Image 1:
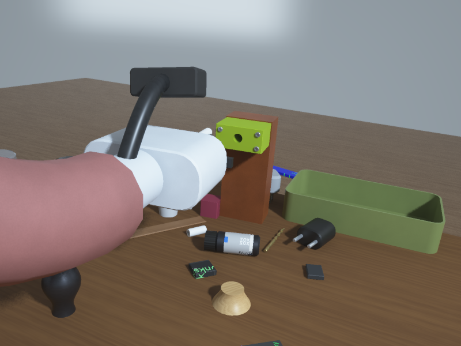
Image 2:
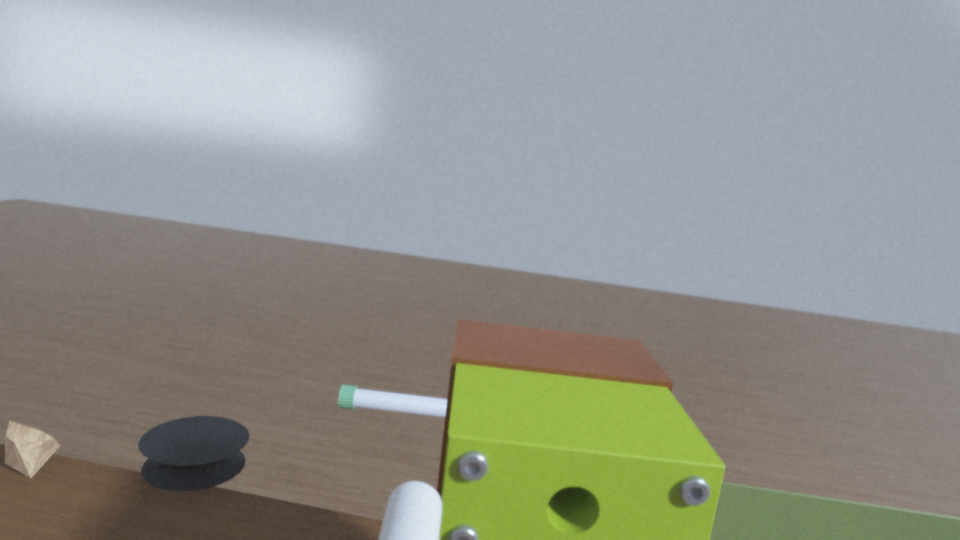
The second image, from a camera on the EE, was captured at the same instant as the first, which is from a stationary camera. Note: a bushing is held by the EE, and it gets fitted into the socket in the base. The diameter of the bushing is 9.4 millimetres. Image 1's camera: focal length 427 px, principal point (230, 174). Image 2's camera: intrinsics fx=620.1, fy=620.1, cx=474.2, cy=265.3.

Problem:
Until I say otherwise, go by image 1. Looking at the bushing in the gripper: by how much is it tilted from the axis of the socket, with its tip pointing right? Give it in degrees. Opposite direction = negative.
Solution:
0

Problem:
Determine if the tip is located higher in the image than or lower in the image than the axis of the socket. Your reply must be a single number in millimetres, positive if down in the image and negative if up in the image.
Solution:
-7.9

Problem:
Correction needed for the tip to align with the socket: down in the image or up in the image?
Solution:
down

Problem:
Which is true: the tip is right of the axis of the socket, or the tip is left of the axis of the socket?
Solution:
left

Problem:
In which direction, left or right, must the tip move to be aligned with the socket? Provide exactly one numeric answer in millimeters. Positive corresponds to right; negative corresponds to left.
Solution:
30.3

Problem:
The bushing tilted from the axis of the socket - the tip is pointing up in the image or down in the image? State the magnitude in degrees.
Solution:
0°

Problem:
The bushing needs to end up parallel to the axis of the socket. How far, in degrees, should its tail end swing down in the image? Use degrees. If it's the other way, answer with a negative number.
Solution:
0
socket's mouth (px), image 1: (237, 138)
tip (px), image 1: (208, 132)
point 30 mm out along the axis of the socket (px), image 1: (229, 144)
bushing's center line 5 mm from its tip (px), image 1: (206, 133)
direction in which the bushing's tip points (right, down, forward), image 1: [0.31, -0.31, 0.90]
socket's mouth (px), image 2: (573, 510)
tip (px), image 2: (414, 505)
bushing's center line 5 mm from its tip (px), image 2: (411, 523)
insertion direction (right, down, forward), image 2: [0.01, -0.20, 0.98]
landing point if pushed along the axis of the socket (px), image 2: (422, 467)
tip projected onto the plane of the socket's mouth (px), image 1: (212, 129)

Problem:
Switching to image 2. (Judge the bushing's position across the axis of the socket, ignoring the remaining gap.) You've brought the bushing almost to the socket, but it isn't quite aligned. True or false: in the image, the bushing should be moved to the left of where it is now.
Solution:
False
